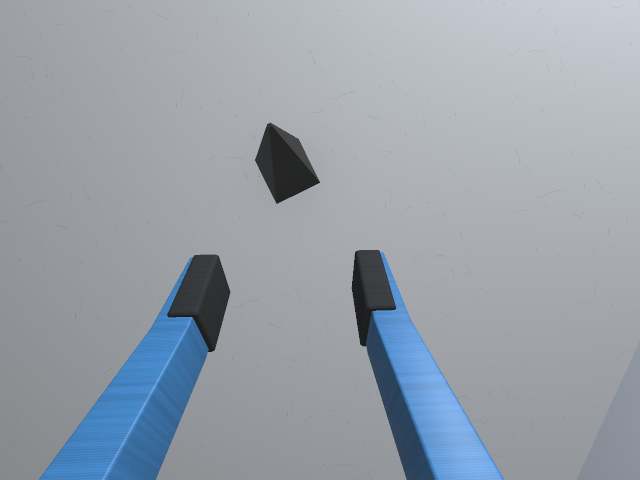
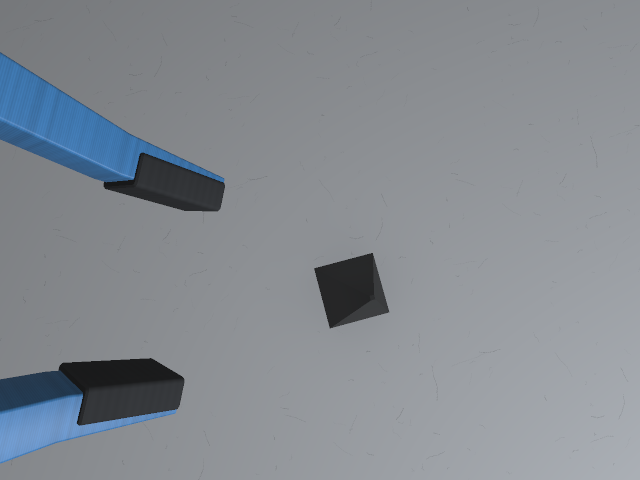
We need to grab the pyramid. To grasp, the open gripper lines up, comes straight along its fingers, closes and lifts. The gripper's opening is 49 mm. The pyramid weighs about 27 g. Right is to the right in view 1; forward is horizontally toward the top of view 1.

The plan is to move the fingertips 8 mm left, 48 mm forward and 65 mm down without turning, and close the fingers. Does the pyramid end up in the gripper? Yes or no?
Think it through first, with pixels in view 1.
Open fingertips: (246, 183) and (326, 181)
Their height above the table: 18 mm
Way in: clear.
The fingers overlap it by 13 mm from their tips.
Width at the pads: 25 mm
Once gripped, the pads press on it about 25° from head-on.
Weight: about 27 g
Center of mass: (284, 163)
The pads can hold that.
Answer: Yes

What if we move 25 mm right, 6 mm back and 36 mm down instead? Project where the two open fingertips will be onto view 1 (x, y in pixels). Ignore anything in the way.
(297, 278) and (392, 275)

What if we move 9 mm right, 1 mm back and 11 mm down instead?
(256, 273) and (371, 269)

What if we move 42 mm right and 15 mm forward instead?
(333, 234) and (459, 231)

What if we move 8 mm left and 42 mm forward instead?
(205, 166) and (332, 163)
